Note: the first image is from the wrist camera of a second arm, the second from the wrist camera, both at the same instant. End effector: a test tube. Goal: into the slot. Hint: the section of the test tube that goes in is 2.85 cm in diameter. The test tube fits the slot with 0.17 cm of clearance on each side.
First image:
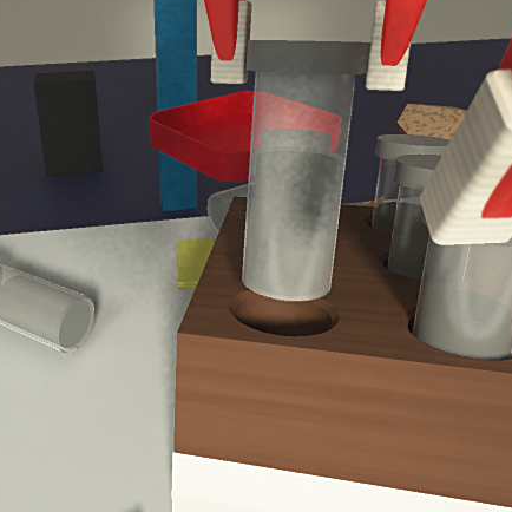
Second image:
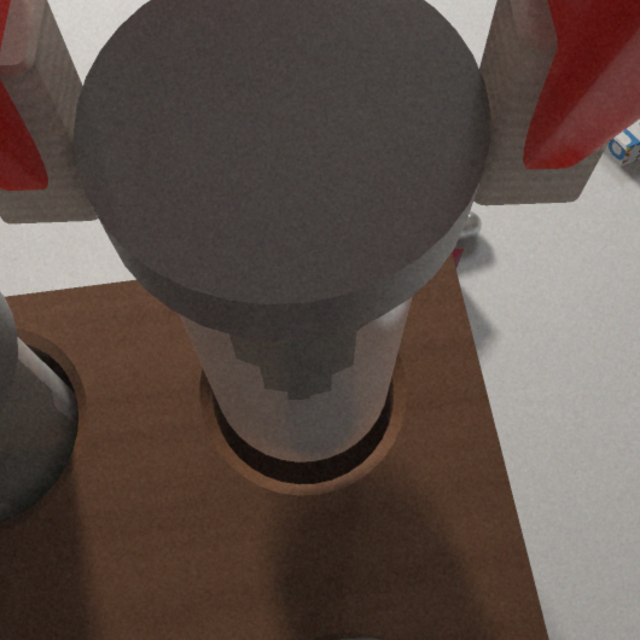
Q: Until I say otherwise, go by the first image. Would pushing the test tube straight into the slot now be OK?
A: Yes. It's lined up and straight, so push it straight in.
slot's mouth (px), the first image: (283, 309)
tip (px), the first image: (285, 284)
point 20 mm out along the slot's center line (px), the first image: (288, 253)
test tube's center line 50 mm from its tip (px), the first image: (299, 130)
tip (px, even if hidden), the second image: (301, 372)
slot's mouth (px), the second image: (302, 385)
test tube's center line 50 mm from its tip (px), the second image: (290, 240)
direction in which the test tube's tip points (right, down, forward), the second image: [0.06, 0.50, 0.86]
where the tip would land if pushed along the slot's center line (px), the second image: (302, 387)
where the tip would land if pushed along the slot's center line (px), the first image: (283, 309)
